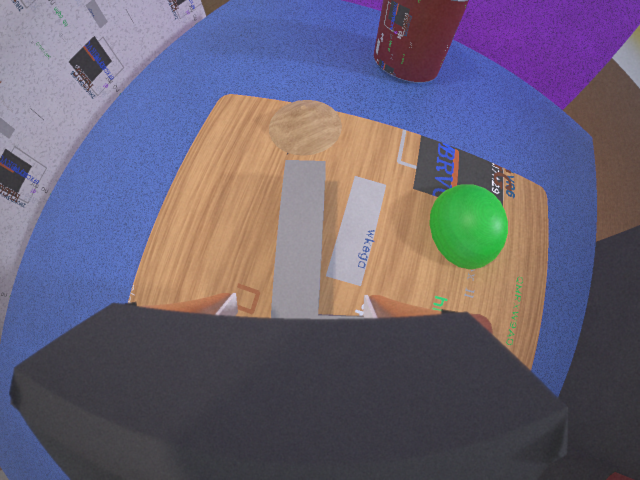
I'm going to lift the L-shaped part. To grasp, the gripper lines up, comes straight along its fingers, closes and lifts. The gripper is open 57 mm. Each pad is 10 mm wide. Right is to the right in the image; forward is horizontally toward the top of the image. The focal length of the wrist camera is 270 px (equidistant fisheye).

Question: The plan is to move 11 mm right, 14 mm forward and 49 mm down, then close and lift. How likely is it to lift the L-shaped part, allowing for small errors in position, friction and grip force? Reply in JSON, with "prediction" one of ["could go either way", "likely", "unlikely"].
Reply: {"prediction": "could go either way"}

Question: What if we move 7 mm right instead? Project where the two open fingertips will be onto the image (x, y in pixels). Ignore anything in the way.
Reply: (250, 303) and (378, 304)

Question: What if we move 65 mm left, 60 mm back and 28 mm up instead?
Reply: (97, 413) and (201, 448)

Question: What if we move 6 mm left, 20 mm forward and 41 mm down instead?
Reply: (249, 271) and (342, 272)

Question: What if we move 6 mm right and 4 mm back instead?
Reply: (249, 312) and (377, 313)

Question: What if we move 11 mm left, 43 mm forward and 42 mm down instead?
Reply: (243, 235) and (333, 235)

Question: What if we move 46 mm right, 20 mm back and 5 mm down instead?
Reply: (337, 347) and (451, 339)

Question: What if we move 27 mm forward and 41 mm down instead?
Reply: (259, 260) and (352, 260)
